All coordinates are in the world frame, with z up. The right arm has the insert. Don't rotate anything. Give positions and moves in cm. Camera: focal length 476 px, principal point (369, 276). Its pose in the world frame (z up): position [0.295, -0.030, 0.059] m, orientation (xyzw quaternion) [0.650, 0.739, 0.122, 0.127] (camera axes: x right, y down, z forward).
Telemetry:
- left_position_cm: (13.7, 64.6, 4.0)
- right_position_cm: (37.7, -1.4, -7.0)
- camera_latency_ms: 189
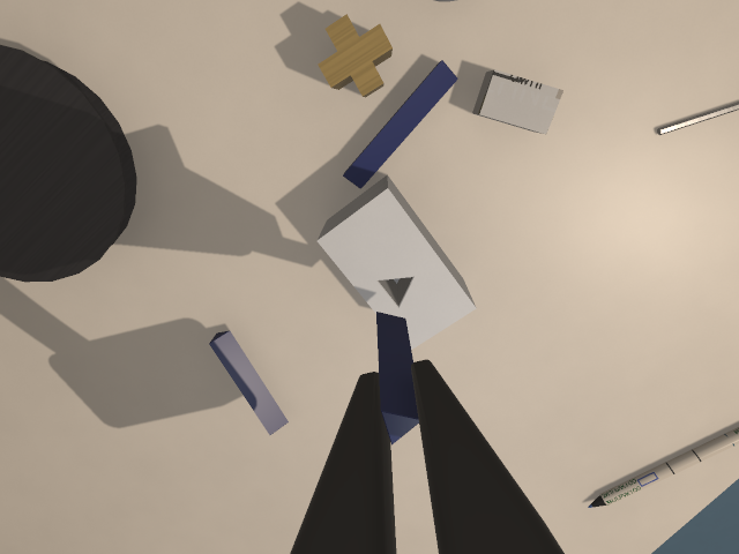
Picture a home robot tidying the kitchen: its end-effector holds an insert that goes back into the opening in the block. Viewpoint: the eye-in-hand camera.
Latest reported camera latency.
189 ms
